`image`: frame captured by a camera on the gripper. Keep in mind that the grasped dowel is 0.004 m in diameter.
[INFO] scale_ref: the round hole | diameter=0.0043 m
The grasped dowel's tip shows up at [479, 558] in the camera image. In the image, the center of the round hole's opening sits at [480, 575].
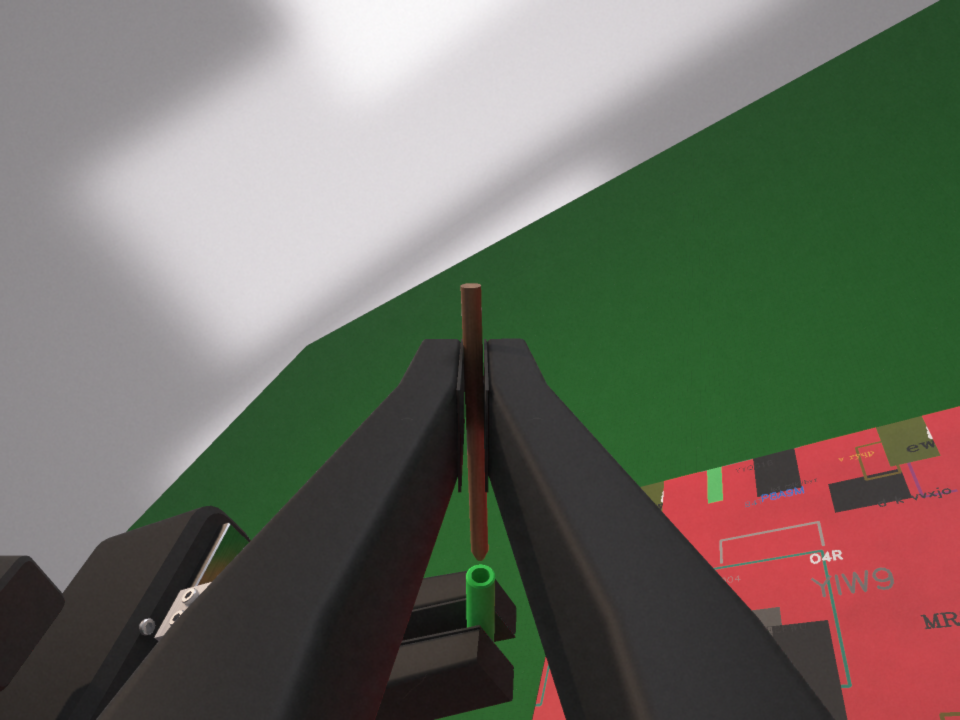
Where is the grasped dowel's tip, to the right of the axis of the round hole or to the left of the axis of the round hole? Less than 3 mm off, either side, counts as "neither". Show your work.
Tip at [479, 558], round hole at [480, 575]
Gap along the axis ≈ 2.6 mm
Pushed straight in, it lands at [480, 565]
Its miss has a component of 0.6 px to the left
Scale that way ≈ 4.28 px/mm
Offset = 0.6 / 4.28 = 0.1 mm
Answer: neither
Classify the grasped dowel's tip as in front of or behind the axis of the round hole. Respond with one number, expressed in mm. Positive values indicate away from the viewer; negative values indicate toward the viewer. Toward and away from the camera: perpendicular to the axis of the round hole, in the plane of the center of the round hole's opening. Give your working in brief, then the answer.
Tip at [479, 558], round hole at [480, 575]
Gap along the axis ≈ 2.6 mm
Pushed straight in, it lands at [480, 565]
Its miss has a component of 9.5 px away from the viewer
Scale that way ≈ 3.49 px/mm
Offset = 9.5 / 3.49 = 2.7 mm
Answer: 2.7
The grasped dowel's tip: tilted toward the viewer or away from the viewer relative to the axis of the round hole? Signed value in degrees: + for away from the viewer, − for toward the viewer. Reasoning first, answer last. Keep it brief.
Tip at [479, 558]
50 mm back along its center line: [473, 357]
If it were straight, that would be at [479, 379]
The difference has a component of 25.7 px away from the viewer
At about 2.7 px/mm, that's 25.7 / 2.7 = 9.5 mm
Its back end leans asin(9.5 / 50) = 11° that way, so its tip points toward the viewer
Answer: -11
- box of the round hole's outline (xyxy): [471, 567, 489, 583]
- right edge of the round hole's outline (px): [489, 575]
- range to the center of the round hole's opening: 15.0 cm
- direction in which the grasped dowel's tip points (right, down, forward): [0.03, 0.94, 0.35]
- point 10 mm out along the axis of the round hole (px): [480, 545]
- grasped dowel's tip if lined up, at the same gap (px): [480, 567]
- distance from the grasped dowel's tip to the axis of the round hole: 2.7 mm
